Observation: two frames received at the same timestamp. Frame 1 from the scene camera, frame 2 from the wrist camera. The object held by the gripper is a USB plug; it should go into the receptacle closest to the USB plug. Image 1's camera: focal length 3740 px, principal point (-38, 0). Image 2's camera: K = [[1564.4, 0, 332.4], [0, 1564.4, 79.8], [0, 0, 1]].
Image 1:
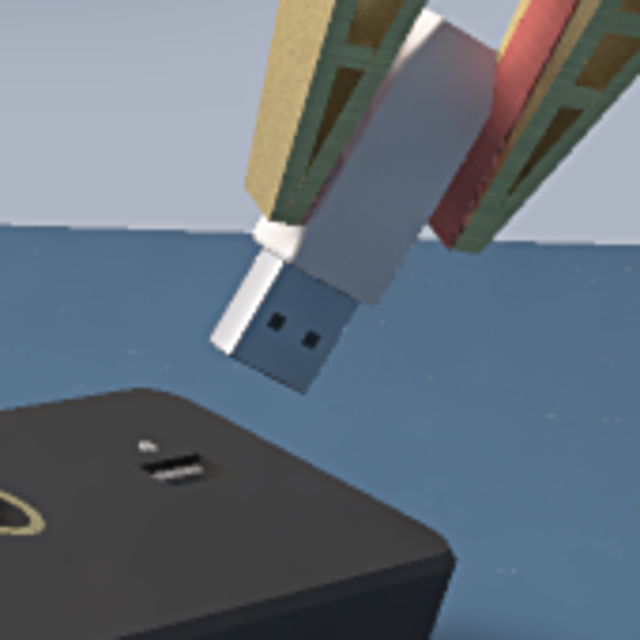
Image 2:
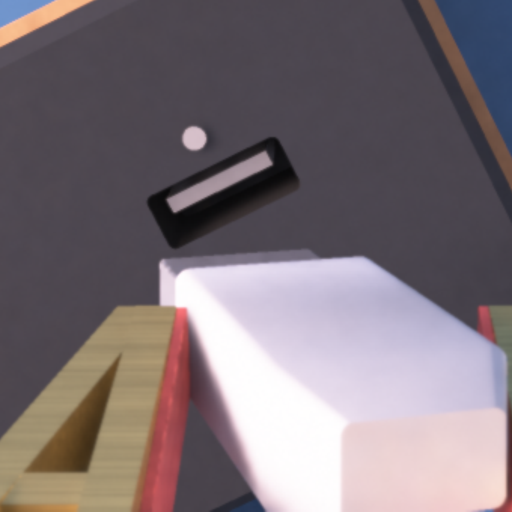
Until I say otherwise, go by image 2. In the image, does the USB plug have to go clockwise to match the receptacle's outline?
No.

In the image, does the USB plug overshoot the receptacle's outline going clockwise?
Yes.

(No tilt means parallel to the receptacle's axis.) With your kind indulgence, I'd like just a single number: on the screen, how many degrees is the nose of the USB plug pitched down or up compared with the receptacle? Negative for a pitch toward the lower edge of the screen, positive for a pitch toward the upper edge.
-3°

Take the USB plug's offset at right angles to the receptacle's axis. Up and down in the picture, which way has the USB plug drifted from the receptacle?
Down

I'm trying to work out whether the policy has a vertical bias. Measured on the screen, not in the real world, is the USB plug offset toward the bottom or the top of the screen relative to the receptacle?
Bottom

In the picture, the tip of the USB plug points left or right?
left

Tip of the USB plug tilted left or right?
Left
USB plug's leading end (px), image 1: (256, 368)
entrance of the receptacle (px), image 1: (186, 469)
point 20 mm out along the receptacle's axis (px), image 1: (241, 303)
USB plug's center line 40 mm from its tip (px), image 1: (444, 50)
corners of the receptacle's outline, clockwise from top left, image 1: (135, 465), (198, 453), (235, 473), (173, 486)
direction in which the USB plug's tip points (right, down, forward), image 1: [-0.50, 0.86, 0.03]
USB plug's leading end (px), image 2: (236, 281)
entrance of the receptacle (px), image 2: (223, 193)
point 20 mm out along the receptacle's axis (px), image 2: (204, 253)
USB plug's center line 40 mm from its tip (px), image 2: (406, 448)
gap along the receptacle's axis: 0.0141 m
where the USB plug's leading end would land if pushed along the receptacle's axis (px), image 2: (246, 236)
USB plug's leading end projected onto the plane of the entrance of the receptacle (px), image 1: (217, 486)

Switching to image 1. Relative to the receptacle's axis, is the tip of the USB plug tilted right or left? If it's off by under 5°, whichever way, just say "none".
left

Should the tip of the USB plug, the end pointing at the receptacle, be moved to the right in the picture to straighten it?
Yes
